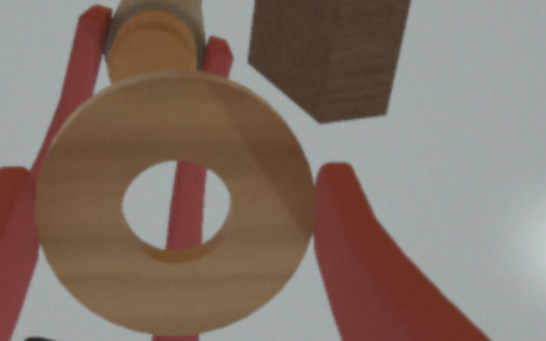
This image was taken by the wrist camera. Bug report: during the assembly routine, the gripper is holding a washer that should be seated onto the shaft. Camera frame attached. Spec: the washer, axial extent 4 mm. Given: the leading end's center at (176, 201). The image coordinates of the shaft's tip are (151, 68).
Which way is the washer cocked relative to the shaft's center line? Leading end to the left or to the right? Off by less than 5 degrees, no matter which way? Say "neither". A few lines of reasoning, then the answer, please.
Leading end at (176, 201)
10 mm back along its center line: (178, 229)
If it were straight, that would be at (175, 229)
The difference has a component of 3.0 px to the right
At about 7.32 px/mm, that's 3.0 / 7.32 = 0.4 mm
Its back end leans asin(0.4 / 10) = 2° that way, so its leading end points to the left
So: neither

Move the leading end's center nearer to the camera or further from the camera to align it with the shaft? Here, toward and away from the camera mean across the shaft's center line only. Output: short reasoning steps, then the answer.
Leading end at (176, 201), shaft at (151, 68)
Gap along the axis ≈ 25.6 mm
Pushed straight on, it lands at (177, 147)
Its miss has a component of 75.9 px further from the camera
Scale that way ≈ 5.53 px/mm
Offset = 75.9 / 5.53 = 13.7 mm
So: nearer
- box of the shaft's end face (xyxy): [112, 29, 190, 105]
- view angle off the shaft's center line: 13 degrees
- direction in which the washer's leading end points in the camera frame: [-0.07, -0.33, 0.94]
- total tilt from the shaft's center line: 2 degrees
